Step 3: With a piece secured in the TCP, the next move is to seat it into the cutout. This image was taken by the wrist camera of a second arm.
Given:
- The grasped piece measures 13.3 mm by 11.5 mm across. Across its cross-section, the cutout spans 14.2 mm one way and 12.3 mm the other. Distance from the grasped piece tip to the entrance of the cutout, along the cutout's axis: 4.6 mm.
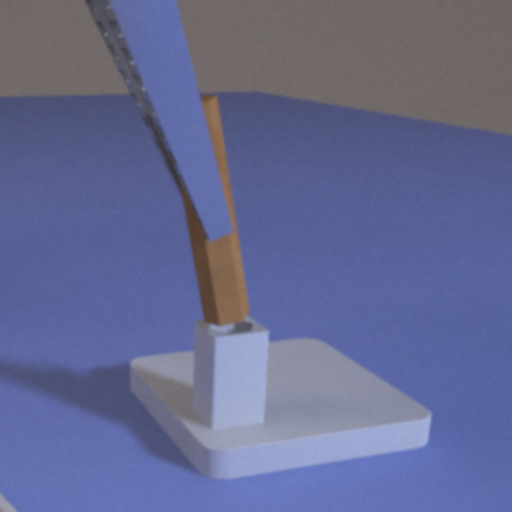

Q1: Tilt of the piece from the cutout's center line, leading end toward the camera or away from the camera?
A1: away
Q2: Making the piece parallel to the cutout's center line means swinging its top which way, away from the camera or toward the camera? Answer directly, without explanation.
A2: away
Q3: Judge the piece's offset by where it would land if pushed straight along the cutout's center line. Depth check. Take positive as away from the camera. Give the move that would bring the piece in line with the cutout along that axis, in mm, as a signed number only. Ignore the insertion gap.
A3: +5
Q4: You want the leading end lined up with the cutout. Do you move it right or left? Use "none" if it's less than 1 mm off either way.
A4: right
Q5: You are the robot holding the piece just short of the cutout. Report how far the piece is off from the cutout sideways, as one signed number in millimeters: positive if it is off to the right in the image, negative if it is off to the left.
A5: -1 mm
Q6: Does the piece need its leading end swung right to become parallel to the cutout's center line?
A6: no
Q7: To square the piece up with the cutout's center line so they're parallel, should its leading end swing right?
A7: no
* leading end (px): (227, 316)
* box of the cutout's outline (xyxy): [209, 318, 253, 333]
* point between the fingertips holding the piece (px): (213, 227)
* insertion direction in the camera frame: [-0.01, 0.93, 0.36]
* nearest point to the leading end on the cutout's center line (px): (231, 311)
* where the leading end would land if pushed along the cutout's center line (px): (226, 331)
